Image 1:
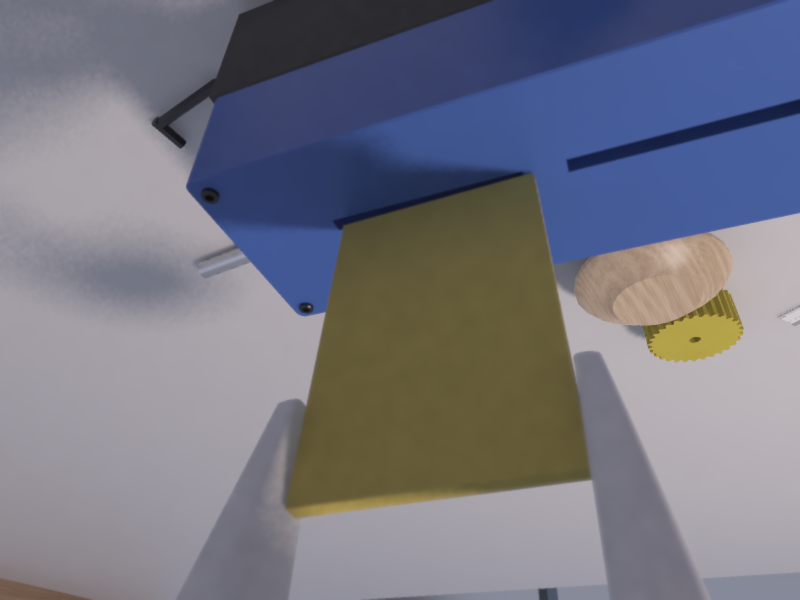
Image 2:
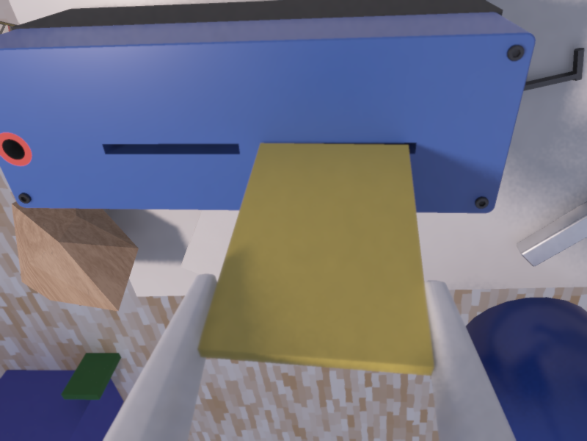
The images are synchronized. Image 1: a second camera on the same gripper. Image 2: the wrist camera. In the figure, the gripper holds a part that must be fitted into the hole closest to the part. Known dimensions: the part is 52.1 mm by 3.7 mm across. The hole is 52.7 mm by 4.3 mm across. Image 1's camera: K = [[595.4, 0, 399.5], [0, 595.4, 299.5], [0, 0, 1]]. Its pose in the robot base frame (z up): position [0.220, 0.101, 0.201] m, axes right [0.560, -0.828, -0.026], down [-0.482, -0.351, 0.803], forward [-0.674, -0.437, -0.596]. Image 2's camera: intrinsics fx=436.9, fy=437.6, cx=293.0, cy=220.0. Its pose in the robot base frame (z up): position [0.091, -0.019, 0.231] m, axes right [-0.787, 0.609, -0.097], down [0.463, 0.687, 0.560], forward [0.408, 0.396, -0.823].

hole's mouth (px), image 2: (340, 148)
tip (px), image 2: (332, 148)
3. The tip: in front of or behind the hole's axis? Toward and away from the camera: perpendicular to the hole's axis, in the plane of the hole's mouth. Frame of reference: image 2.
in front
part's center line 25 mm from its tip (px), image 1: (435, 267)
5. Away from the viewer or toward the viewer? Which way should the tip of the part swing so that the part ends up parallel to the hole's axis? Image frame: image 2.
away
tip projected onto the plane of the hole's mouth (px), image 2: (332, 146)
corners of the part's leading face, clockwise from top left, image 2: (260, 142), (408, 144), (407, 153), (261, 151)
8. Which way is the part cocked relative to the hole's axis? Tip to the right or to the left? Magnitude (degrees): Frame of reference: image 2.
2 degrees right
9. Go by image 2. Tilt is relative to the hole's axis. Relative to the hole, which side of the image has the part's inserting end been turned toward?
Right
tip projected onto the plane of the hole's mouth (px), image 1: (436, 202)
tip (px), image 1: (436, 205)
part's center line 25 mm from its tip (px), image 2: (328, 193)
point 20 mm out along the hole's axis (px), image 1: (425, 260)
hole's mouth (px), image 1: (425, 202)
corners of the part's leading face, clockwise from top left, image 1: (343, 225), (533, 172), (536, 184), (349, 235)
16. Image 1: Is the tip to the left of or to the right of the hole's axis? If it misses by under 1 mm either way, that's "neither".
right
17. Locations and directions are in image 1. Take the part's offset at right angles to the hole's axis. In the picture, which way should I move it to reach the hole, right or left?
left
